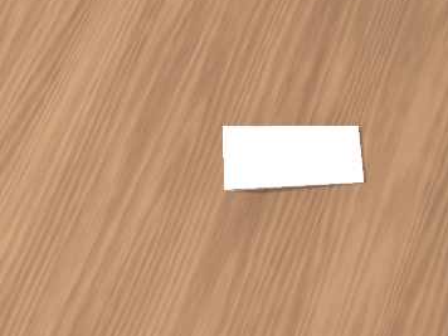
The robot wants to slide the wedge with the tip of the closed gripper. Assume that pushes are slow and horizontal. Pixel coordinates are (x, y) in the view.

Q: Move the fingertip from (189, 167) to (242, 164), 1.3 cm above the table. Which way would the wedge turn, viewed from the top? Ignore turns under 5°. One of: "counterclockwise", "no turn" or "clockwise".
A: no turn
